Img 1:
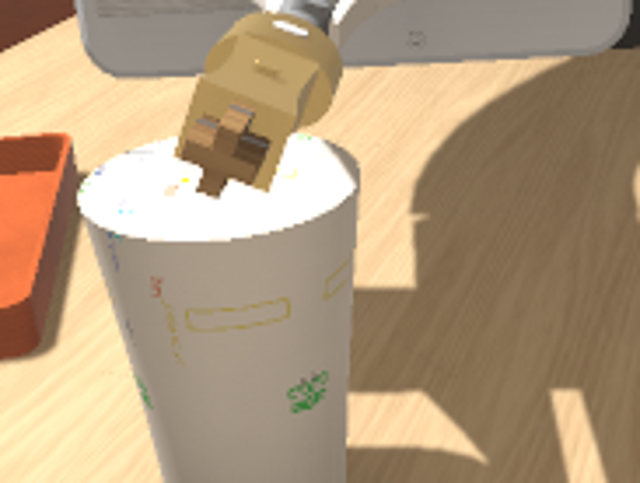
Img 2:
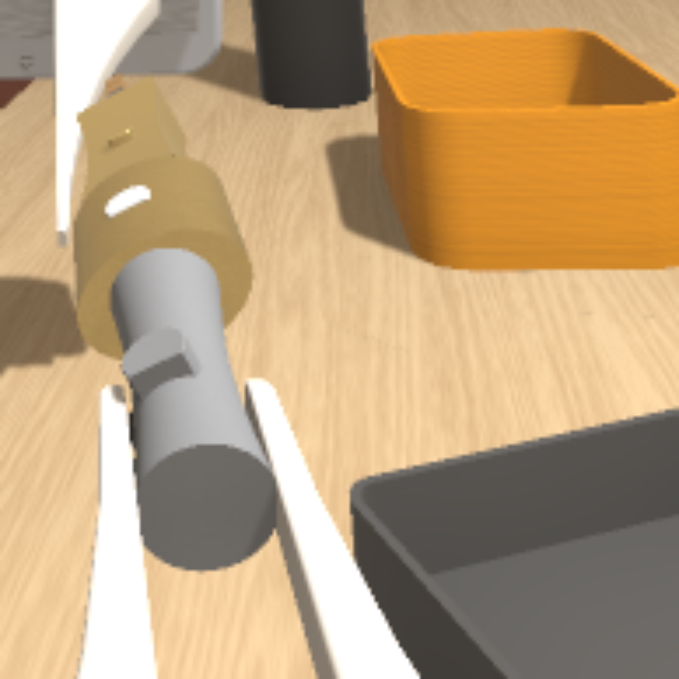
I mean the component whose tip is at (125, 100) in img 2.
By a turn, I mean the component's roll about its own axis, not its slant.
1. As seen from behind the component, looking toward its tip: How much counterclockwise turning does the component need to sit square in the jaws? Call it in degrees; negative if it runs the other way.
-25
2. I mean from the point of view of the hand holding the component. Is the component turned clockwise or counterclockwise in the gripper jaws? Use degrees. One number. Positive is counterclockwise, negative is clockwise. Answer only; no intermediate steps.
25
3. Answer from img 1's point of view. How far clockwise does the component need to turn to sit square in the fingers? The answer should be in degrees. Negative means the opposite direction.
-25
